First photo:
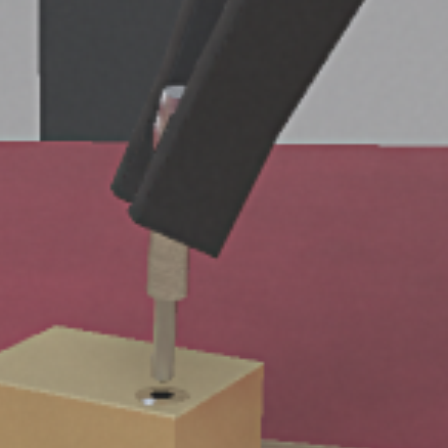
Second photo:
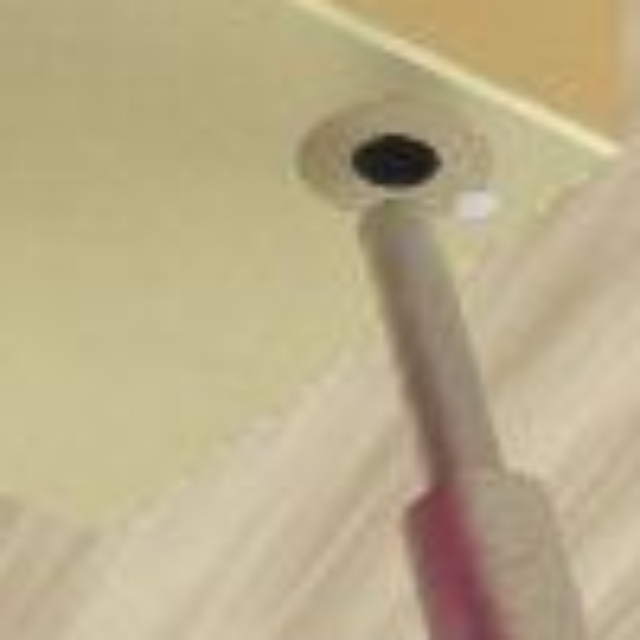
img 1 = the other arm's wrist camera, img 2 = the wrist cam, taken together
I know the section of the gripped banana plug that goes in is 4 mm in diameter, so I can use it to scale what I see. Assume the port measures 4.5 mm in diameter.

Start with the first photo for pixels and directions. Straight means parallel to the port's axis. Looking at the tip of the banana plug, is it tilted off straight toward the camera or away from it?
Away
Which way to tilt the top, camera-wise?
Away from the camera.
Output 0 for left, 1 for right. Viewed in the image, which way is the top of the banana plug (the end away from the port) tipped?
1
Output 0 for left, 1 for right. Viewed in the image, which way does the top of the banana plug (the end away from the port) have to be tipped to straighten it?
0
